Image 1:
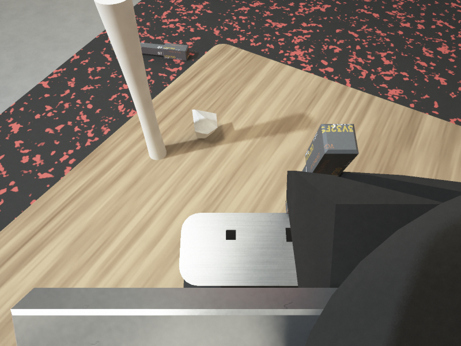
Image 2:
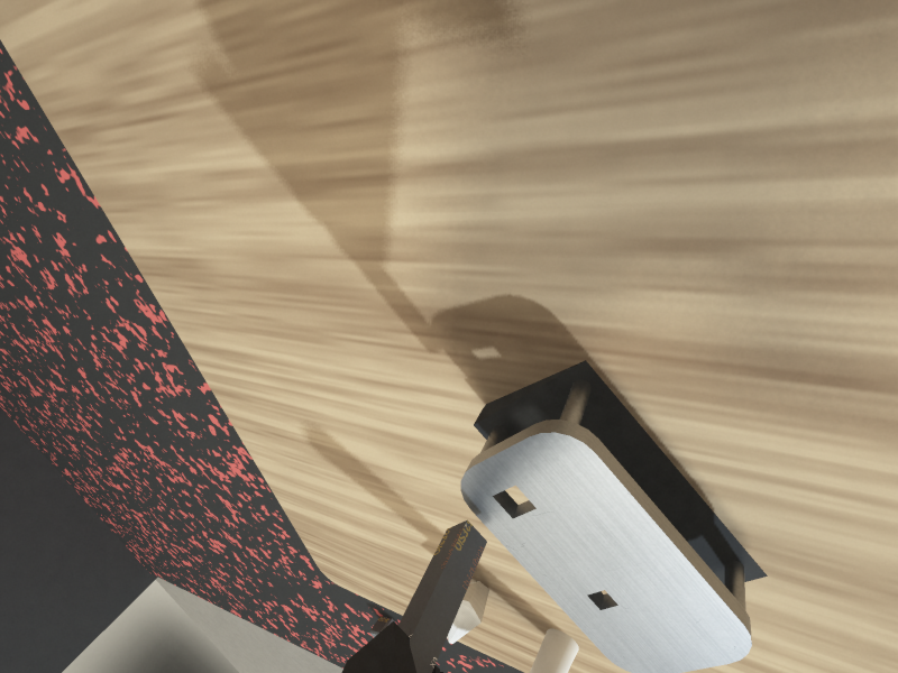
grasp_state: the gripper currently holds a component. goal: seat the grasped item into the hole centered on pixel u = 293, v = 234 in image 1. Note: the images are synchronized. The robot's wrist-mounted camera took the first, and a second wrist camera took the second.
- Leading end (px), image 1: [292, 207]
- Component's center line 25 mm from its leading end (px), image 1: [301, 194]
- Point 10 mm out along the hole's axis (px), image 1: [296, 231]
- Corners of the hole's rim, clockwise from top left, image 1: [285, 227], [299, 227], [300, 241], [286, 241]
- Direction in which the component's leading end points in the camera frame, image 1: [0.00, 0.37, 0.93]
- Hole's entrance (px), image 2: [514, 502]
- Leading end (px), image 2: [467, 534]
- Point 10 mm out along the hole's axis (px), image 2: [502, 530]
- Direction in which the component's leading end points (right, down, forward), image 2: [0.36, -0.46, 0.81]
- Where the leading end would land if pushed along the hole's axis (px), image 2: [473, 521]
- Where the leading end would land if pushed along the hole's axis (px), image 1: [290, 209]

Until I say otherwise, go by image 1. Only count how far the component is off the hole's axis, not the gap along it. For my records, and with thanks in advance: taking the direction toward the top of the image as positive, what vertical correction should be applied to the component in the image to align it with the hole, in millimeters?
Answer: -15.1 mm

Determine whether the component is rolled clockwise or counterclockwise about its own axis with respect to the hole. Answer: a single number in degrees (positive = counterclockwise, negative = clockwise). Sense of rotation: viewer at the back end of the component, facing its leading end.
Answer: 0
